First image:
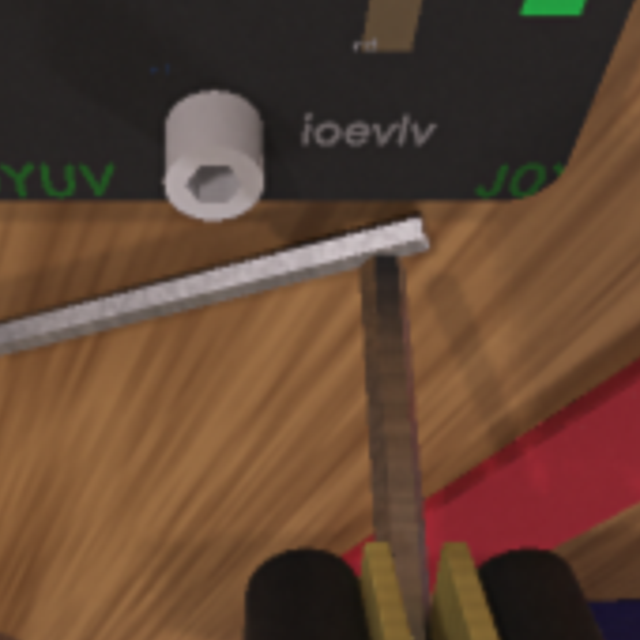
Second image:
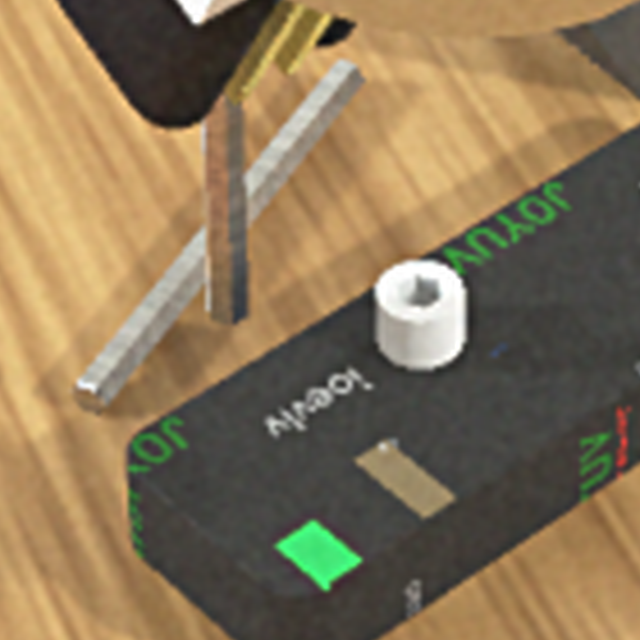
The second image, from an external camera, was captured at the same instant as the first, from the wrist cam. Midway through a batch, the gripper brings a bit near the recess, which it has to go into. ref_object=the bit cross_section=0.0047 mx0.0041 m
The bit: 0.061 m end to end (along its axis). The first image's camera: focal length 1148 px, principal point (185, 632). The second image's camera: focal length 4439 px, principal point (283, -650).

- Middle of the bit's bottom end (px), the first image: (382, 265)
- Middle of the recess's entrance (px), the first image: (214, 184)
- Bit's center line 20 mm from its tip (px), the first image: (393, 435)
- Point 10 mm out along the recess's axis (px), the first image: (215, 272)
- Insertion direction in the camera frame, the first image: [0.00, -0.93, 0.37]
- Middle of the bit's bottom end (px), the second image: (228, 313)
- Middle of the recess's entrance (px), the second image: (419, 291)
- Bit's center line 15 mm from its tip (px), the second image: (225, 203)
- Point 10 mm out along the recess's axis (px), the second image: (418, 219)
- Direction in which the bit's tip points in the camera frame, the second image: [0.02, 0.86, 0.50]
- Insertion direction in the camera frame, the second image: [0.03, 0.86, 0.51]
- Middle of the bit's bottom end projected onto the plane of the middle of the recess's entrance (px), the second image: (228, 314)
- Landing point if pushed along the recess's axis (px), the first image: (381, 263)
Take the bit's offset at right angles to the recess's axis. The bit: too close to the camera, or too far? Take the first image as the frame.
Too far
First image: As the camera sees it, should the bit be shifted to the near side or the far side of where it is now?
the near side
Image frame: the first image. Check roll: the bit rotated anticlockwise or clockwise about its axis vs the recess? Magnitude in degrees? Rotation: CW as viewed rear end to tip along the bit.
0.0°
